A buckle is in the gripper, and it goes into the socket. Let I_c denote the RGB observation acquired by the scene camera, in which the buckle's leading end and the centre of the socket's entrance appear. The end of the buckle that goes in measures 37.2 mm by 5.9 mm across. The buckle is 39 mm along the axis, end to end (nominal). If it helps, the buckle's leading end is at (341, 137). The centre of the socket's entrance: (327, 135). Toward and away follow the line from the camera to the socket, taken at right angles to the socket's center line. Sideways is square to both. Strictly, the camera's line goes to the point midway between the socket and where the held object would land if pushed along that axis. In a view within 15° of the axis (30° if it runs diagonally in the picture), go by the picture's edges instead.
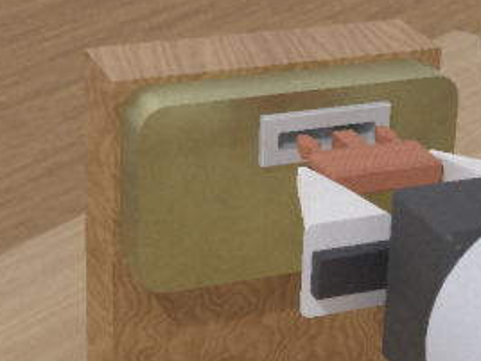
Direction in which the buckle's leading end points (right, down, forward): [-0.39, -0.37, 0.84]
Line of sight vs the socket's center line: 33 degrees
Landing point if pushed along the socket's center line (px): (330, 128)
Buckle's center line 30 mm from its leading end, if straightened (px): (378, 170)

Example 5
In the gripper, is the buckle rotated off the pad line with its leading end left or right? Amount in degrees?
Right, 1 degree

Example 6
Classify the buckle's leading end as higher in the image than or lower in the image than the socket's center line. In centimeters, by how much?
Higher, 0.26 cm

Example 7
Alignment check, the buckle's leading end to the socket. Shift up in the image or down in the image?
Down

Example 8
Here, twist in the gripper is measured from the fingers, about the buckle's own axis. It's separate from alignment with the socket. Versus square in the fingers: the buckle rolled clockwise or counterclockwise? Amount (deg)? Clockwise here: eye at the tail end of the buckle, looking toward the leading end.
0 degrees
